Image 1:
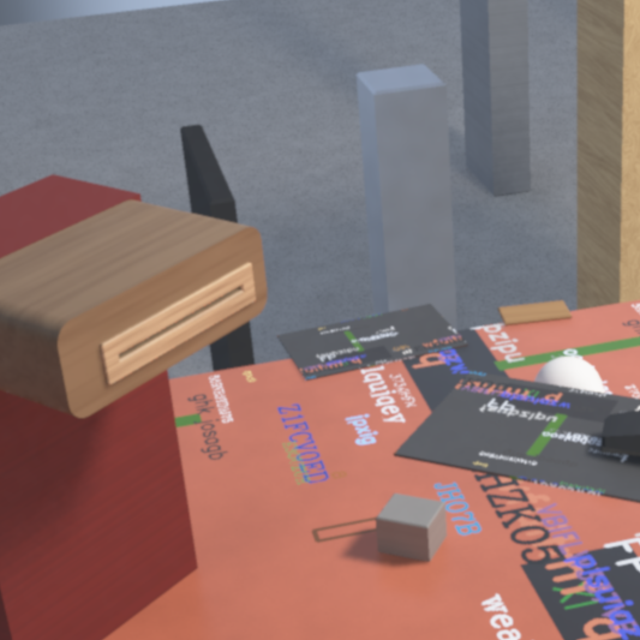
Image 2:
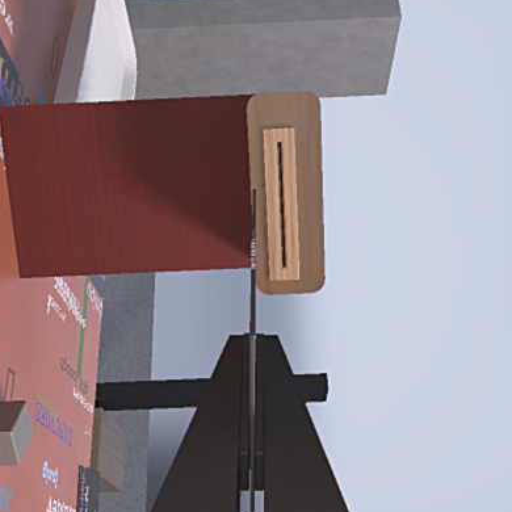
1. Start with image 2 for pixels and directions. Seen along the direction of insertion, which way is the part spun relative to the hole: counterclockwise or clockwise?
It's spun clockwise.
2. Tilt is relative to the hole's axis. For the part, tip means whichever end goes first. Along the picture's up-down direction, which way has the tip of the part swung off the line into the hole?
Upward
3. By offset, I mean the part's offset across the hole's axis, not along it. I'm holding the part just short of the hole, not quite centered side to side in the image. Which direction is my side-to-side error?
Leftward.
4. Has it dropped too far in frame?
Yes
